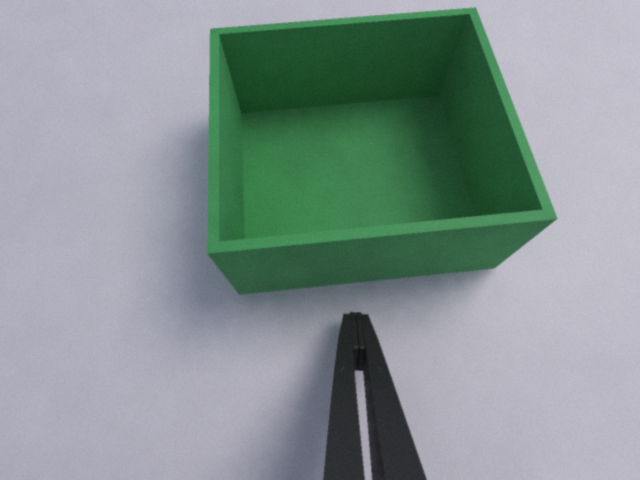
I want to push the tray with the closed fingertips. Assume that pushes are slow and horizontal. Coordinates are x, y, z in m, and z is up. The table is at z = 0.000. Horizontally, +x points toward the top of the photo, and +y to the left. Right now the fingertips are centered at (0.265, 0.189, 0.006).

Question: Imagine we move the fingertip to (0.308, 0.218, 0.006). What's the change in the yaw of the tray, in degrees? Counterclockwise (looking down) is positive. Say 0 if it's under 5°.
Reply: -19

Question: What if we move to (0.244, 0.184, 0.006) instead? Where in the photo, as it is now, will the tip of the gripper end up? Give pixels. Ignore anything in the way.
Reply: (368, 374)
